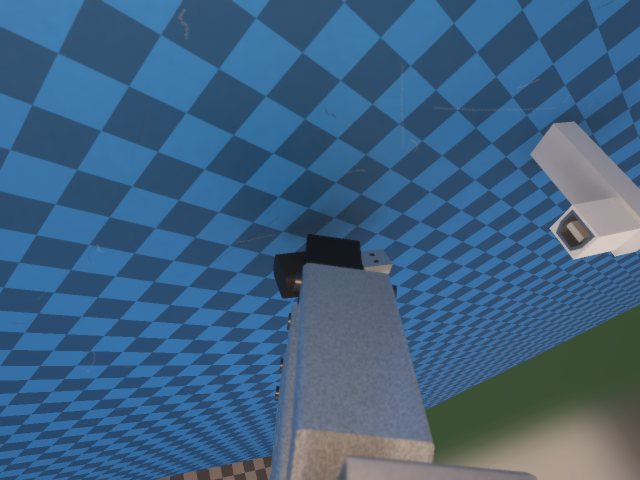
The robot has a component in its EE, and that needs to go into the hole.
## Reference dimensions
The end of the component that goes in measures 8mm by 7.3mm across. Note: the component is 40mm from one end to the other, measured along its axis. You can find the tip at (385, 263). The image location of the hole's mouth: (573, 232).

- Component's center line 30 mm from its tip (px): (307, 273)
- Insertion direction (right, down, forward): [0.93, -0.16, 0.32]
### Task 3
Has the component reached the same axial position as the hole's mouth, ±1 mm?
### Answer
No
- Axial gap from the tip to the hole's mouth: 43.5 mm
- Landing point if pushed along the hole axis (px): (483, 244)
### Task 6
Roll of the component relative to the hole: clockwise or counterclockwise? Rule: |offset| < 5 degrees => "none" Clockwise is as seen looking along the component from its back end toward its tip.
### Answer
Counterclockwise
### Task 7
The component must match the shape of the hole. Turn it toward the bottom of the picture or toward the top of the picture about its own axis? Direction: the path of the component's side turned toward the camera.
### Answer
Down
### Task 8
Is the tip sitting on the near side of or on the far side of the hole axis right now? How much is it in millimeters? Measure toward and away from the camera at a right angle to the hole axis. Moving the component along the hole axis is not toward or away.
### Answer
Far side, 40.5 mm
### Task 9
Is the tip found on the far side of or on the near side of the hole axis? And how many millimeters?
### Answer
Far side, 40.5 mm
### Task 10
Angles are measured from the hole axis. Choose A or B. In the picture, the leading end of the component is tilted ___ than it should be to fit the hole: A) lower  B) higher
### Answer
A
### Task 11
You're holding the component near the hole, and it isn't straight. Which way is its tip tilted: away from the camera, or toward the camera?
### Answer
away
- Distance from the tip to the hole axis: 40.6 mm
